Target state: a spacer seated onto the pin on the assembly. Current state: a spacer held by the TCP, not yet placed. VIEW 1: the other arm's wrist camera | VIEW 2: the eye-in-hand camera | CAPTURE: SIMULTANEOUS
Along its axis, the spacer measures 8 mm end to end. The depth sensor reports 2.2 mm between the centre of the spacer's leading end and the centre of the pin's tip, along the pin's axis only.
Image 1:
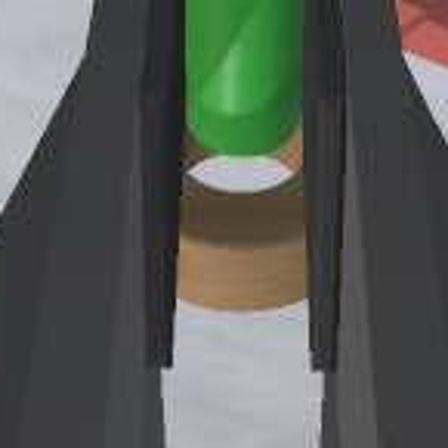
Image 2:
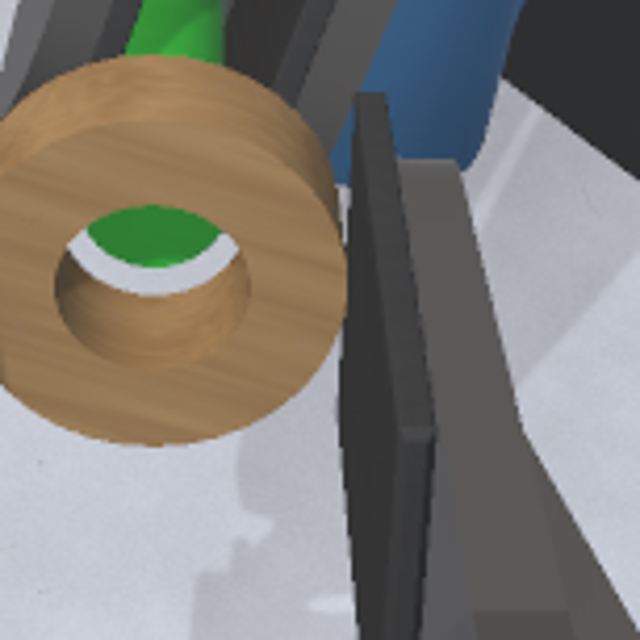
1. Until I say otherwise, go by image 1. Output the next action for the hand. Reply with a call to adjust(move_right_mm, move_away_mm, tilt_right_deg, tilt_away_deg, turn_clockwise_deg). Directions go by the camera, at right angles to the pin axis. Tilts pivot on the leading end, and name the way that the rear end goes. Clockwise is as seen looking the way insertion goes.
adjust(0.2, 0.5, 0, 0, 0)
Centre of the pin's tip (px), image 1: (243, 114)
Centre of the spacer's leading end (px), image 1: (241, 138)
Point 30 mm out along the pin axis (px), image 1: (241, 352)
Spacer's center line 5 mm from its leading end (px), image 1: (240, 181)
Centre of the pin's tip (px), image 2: (153, 204)
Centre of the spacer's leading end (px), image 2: (153, 216)
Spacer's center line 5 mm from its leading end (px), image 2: (152, 263)
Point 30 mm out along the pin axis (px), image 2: (149, 531)
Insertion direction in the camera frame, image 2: [0.01, -0.47, 0.88]
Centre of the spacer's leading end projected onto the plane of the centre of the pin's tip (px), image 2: (154, 196)
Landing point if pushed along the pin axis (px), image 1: (241, 119)
